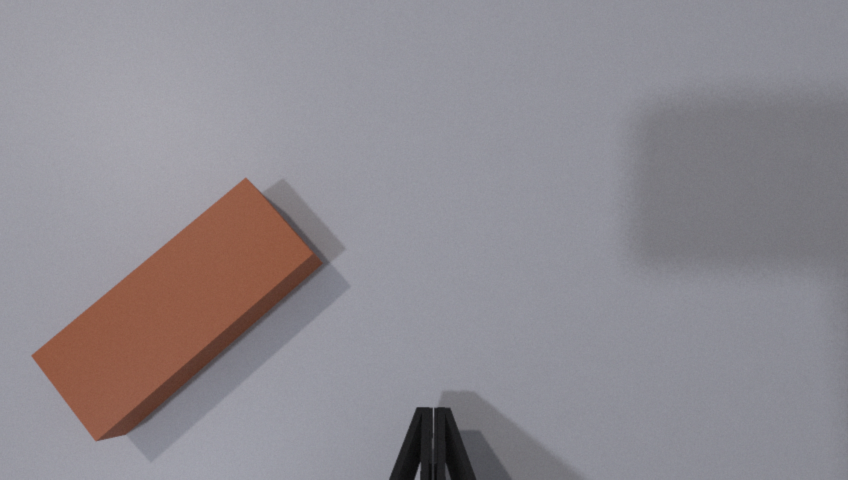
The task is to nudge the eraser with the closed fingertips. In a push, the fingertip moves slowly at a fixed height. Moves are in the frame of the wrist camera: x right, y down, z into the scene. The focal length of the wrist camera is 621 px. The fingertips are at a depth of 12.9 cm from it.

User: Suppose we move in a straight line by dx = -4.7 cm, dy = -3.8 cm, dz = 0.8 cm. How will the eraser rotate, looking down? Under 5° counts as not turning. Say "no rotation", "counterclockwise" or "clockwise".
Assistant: counterclockwise

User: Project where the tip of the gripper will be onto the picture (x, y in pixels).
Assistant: (221, 249)

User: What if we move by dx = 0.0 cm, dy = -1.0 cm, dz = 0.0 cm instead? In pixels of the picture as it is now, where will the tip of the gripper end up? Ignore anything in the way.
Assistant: (433, 382)

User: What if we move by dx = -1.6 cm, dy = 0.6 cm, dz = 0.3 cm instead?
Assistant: (359, 453)

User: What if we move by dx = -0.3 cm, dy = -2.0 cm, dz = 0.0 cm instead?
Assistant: (418, 335)
